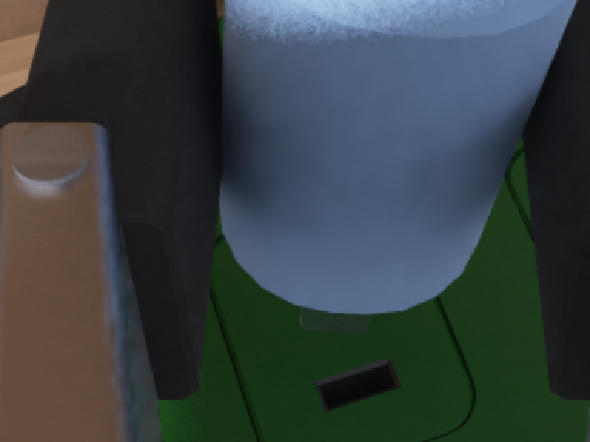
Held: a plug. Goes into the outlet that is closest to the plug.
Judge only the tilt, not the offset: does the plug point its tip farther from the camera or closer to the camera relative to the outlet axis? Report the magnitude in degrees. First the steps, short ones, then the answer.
Tip at (334, 264)
30 mm back along its center line: (368, 103)
If it were straight, that would be at (358, 102)
The difference has a component of 1.3 px farther from the camera
At about 10.82 px/mm, that's 1.3 / 10.82 = 0.1 mm
Its back end leans asin(0.1 / 30) = 0° that way
=> 0°
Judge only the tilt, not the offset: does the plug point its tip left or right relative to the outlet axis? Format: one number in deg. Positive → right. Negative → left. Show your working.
Tip at (334, 264)
30 mm back along its center line: (368, 103)
If it were straight, that would be at (358, 102)
The difference has a component of 9.6 px right
At about 12.77 px/mm, that's 9.6 / 12.77 = 0.8 mm
Its back end leans asin(0.8 / 30) = 2° that way, so its tip points left
=> -2
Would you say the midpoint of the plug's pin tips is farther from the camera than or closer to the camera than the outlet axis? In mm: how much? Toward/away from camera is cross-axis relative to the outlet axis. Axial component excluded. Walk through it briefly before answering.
Tip at (334, 264), outlet at (337, 327)
Gap along the axis ≈ 9.1 mm
Pushed straight in, it lands at (329, 301)
Its miss has a component of 24.6 px farther from the camera
Scale that way ≈ 9.09 px/mm
Offset = 24.6 / 9.09 = 2.7 mm
=> 2.7 mm farther
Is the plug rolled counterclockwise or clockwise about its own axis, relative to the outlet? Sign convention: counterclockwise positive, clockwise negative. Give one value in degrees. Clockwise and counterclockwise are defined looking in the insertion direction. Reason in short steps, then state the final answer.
Across its tip, its midline runs from (302, 262) to (367, 266)
Matched to the outlet, that would run from (304, 273) to (365, 255)
So it's rolled about 21° clockwise
=> -21
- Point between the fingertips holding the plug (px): (374, 35)
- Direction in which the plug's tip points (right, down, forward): [-0.11, 0.53, 0.84]
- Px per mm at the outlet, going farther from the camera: 9.2
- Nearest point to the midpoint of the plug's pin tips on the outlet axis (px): (343, 291)
